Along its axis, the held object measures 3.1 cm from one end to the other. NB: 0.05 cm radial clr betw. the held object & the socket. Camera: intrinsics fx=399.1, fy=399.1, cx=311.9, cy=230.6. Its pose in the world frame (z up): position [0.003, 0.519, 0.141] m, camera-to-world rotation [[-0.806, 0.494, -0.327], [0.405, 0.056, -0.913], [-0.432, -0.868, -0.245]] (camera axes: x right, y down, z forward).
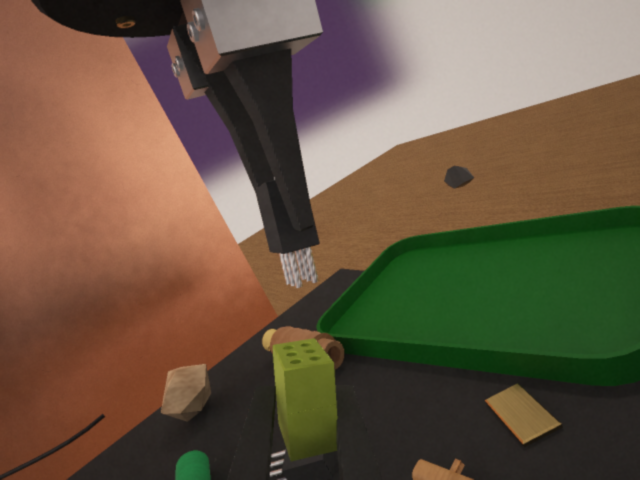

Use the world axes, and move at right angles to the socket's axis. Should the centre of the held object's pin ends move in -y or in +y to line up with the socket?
+y
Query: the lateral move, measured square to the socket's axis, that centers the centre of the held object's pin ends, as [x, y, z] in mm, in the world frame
[6.0, 12.2, 2.7]
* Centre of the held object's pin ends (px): (302, 282)
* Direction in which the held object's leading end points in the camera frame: [0.23, 0.97, 0.06]
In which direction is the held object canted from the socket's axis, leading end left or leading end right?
Right
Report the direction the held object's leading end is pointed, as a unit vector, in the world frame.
[0.27, 0.10, -0.96]
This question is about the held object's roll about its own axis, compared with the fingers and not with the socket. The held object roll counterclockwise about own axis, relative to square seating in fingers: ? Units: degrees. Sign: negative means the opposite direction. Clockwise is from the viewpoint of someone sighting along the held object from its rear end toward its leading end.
-3
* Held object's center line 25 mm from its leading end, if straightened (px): (296, 199)
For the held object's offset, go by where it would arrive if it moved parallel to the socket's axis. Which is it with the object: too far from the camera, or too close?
Too far from the camera, 13.7 mm.
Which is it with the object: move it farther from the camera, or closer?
Move it closer to the camera, 13.7 mm.
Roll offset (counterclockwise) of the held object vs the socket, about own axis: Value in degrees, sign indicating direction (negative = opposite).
5
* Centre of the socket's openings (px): (300, 352)
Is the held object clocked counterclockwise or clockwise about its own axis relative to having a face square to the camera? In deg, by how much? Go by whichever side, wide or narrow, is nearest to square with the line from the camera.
Counterclockwise, 16°
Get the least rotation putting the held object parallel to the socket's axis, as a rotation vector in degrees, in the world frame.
[-5, -8, -2]
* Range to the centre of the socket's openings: 11.3 cm
